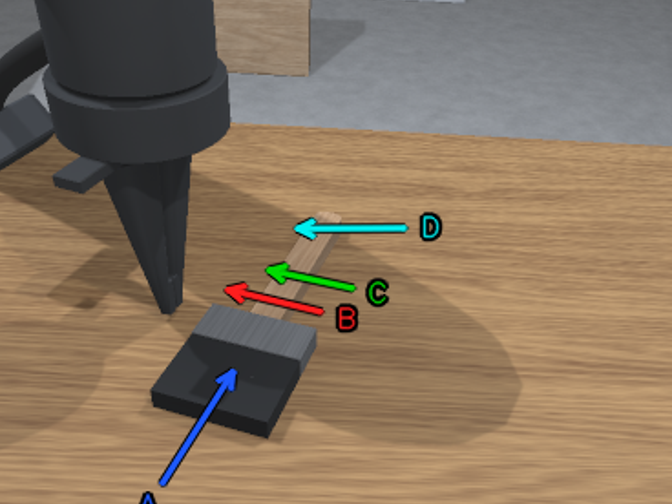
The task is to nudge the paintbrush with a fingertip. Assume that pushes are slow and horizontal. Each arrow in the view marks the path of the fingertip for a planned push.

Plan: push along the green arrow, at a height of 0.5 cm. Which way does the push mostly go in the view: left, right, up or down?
left

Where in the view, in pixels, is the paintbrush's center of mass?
(263, 327)

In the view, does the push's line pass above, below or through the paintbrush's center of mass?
Above it

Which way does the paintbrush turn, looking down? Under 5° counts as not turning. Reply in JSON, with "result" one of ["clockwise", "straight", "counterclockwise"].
{"result": "counterclockwise"}
